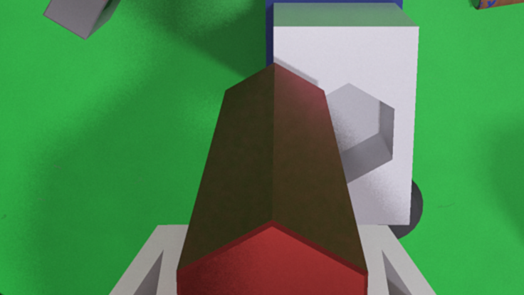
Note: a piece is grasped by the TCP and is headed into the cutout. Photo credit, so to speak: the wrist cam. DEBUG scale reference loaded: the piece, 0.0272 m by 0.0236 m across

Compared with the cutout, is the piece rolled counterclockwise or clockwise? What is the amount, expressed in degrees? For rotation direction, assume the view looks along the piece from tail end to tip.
0°
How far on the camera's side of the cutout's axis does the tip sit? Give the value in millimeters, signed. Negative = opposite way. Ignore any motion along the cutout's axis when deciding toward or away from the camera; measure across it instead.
11.6
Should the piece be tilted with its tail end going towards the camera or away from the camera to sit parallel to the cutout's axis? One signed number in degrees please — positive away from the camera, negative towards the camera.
1
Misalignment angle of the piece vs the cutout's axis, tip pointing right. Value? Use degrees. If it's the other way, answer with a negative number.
0
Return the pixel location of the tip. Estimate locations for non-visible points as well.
(274, 117)
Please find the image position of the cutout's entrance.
(347, 134)
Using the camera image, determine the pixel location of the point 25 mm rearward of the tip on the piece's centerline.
(274, 148)
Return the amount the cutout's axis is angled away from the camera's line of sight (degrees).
18
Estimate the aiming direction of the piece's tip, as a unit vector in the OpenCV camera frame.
[0.01, -0.24, 0.97]
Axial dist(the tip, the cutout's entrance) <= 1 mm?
no
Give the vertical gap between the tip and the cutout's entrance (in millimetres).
13.2
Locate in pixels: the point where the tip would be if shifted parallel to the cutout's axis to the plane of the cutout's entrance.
(274, 102)
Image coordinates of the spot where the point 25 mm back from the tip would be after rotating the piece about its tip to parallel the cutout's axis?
(275, 150)
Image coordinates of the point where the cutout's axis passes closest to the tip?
(352, 150)
